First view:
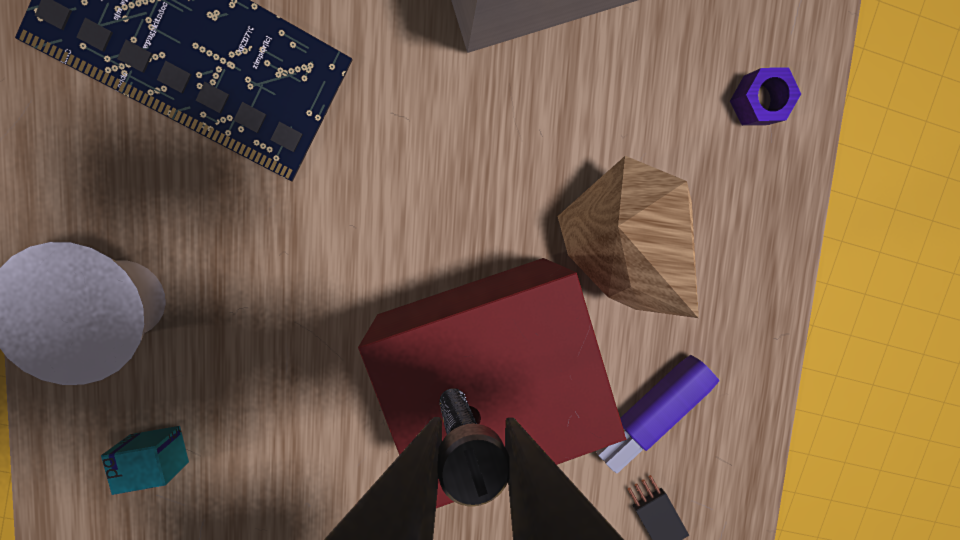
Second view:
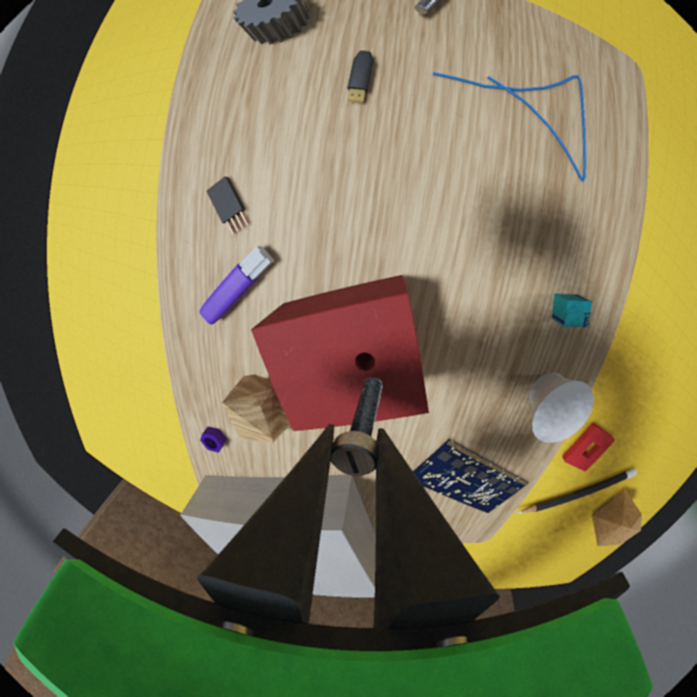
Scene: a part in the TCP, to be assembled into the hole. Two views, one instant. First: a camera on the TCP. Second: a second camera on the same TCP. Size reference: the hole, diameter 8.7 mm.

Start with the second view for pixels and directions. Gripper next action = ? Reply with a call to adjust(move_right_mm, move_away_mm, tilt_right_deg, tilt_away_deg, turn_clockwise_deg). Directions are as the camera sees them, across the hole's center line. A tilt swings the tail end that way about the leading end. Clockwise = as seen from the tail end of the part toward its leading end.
adjust(-4.8, -7.9, 5, -4, 0)
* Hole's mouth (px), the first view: (466, 418)
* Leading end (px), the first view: (452, 400)
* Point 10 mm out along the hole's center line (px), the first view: (469, 434)
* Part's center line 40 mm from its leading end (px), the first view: (473, 464)
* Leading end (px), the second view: (373, 384)
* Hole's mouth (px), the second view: (364, 361)
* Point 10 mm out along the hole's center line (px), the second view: (362, 372)
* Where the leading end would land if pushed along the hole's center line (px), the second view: (373, 379)
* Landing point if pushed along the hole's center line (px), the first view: (451, 394)
